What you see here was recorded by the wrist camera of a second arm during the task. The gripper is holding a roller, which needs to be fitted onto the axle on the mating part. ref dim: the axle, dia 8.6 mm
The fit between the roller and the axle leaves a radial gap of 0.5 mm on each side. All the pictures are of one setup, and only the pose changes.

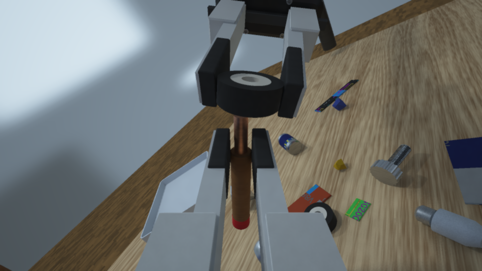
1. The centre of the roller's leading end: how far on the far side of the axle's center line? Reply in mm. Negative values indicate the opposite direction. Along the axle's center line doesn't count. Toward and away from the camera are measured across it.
-3.1
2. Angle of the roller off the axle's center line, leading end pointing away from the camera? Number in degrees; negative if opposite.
1
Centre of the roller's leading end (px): (247, 104)
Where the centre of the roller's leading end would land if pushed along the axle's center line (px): (247, 117)
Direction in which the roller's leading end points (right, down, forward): [-0.10, 0.85, 0.52]
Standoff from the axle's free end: 7.8 mm

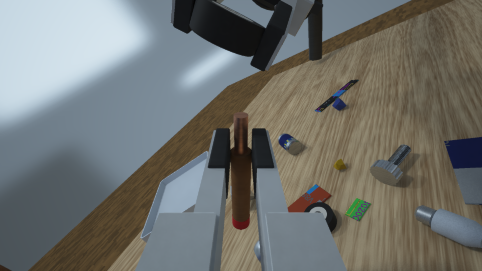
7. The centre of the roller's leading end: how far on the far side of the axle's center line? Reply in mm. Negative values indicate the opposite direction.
4.7
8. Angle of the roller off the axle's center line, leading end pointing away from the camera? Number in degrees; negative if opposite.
4
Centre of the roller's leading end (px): (222, 41)
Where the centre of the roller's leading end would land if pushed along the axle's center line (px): (225, 112)
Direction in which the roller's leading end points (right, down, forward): [-0.40, 0.76, 0.50]
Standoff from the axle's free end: 38.5 mm
